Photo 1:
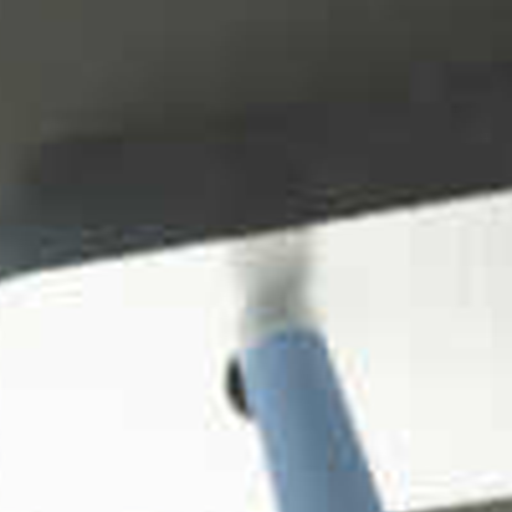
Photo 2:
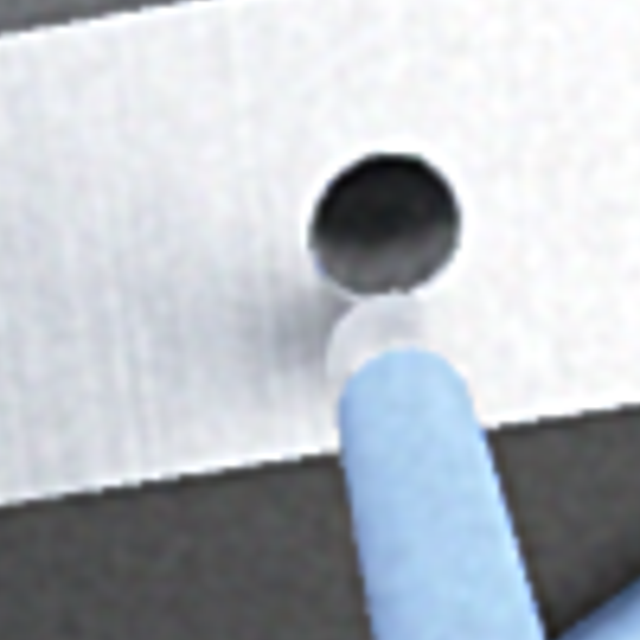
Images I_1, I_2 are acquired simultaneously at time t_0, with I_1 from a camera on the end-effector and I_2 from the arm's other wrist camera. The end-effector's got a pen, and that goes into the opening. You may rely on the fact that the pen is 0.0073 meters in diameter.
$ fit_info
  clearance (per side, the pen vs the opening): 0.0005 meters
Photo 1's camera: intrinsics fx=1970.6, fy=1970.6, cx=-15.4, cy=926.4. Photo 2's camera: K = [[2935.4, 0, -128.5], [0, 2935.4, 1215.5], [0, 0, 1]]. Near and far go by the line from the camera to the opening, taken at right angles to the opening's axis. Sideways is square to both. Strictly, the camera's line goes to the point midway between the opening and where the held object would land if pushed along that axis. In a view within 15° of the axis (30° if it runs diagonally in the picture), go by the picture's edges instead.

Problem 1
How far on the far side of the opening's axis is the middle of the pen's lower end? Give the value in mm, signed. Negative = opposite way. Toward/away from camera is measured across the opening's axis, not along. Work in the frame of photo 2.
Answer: +5.7
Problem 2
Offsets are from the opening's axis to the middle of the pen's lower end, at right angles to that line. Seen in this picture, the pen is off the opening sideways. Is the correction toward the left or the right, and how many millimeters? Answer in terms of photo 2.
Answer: Toward the right, 1.8 mm
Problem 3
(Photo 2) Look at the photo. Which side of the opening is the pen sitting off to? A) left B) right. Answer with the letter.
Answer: A
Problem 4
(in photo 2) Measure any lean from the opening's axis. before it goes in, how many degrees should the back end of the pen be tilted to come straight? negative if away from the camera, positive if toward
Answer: -2°
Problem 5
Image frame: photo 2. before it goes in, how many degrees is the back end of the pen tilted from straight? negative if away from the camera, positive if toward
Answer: +2°
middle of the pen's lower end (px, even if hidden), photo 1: (275, 324)
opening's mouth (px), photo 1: (272, 379)
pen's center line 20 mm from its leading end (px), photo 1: (300, 411)
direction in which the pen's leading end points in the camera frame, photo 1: [0.02, -0.58, 0.81]
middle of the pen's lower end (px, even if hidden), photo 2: (389, 351)
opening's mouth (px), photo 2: (385, 229)
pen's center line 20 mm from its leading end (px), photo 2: (417, 469)
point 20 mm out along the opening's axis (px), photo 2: (422, 341)
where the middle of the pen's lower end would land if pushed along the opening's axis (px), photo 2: (384, 332)
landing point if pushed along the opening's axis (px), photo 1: (272, 312)
